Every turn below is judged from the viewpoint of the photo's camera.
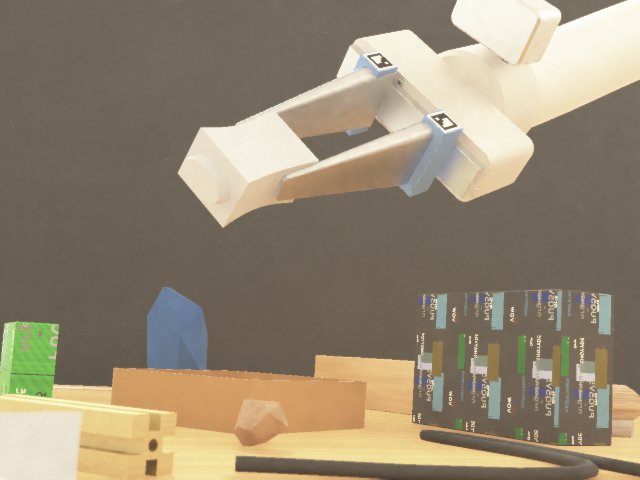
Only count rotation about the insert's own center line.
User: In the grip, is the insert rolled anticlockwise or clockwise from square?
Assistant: Clockwise
